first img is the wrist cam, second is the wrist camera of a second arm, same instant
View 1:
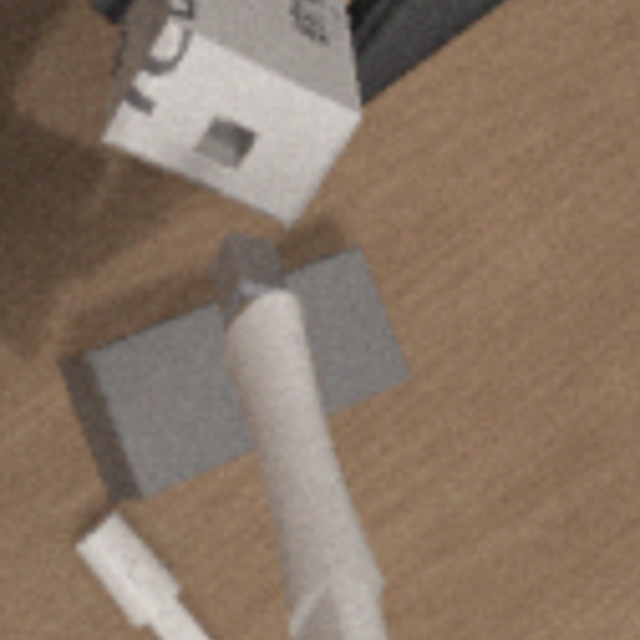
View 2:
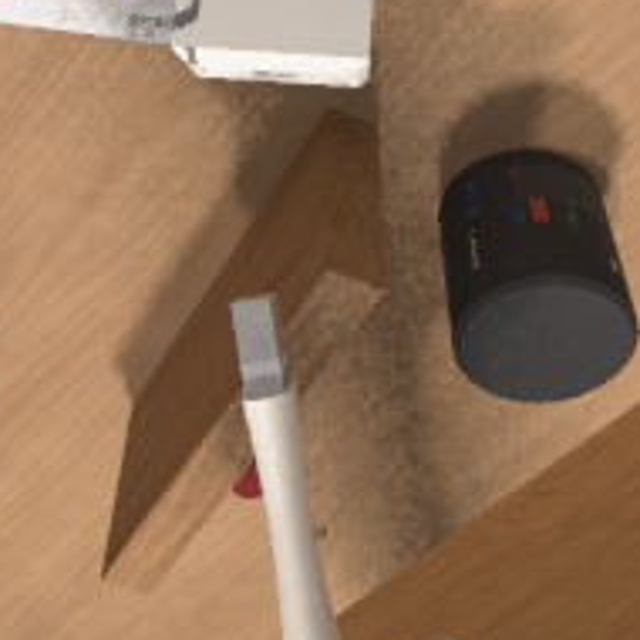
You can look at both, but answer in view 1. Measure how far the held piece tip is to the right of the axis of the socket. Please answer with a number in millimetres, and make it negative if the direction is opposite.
2
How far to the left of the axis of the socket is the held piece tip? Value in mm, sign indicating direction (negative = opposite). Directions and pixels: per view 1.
-2
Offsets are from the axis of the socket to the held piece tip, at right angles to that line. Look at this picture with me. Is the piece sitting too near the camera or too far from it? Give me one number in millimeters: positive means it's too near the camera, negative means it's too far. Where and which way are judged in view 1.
+3 mm
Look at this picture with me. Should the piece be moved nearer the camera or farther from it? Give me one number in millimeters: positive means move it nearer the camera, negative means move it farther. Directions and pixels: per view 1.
-3 mm
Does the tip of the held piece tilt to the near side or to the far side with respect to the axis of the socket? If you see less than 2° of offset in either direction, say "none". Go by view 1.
Near side
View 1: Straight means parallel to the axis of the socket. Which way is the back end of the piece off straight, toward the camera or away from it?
Away from the camera, by 11°.
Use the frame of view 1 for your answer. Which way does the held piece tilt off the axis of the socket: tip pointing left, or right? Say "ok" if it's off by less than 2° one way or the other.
Left
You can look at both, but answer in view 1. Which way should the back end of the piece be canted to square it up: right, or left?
It should be canted left.
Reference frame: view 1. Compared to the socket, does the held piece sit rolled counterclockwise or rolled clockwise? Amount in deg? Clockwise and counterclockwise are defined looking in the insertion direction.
Unclear from this view: probably between 19° clockwise and 13° counterclockwise. A closer look or another angle would help.
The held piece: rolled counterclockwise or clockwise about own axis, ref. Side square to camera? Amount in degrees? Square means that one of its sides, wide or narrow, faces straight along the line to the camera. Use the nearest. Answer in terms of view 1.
Hard to tell from this view: probably between 47° clockwise and 15° clockwise. A closer look or another angle would help.
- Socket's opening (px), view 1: (226, 144)
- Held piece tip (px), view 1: (240, 252)
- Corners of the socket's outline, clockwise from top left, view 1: (215, 114), (258, 135), (236, 172), (193, 152)
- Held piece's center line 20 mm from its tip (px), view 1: (282, 406)
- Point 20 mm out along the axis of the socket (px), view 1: (225, 236)
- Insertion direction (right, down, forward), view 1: [-0.08, -0.50, 0.86]
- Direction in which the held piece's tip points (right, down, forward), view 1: [-0.25, -0.65, 0.72]
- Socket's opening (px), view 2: (274, 75)
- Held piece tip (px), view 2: (253, 297)
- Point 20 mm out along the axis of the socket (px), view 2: (261, 232)
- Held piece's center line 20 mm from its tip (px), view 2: (282, 466)
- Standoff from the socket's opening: 28 mm
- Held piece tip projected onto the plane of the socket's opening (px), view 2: (272, 71)
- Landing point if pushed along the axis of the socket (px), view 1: (239, 120)
